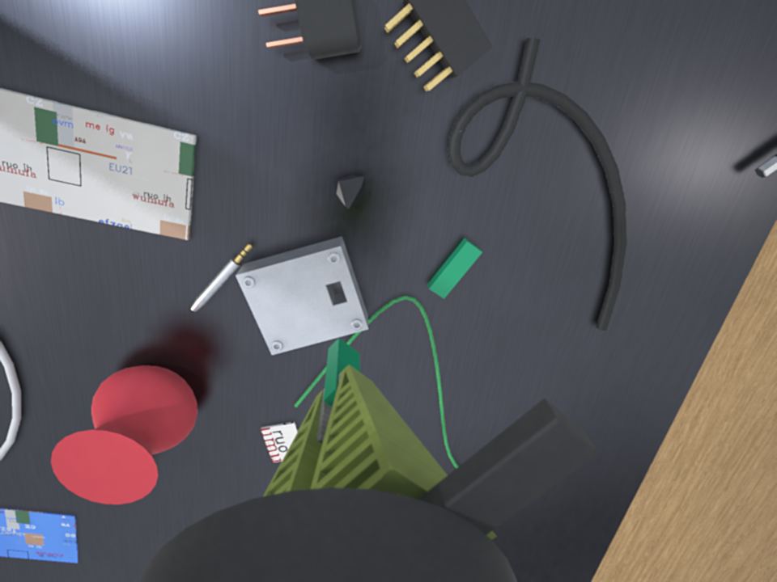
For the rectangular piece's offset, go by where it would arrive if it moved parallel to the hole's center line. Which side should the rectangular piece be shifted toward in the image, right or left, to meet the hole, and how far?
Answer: Left, 6.2 mm
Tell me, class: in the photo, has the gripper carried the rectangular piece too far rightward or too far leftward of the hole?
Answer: It has carried it too far rightward.
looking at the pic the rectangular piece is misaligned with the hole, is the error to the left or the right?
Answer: to the right
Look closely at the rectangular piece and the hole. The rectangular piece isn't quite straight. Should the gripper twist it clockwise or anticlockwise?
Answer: clockwise
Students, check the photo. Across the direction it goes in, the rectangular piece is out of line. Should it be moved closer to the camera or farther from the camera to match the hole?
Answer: Farther
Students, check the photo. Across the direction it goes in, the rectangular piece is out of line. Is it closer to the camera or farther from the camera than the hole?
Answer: Closer
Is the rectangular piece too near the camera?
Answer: Yes
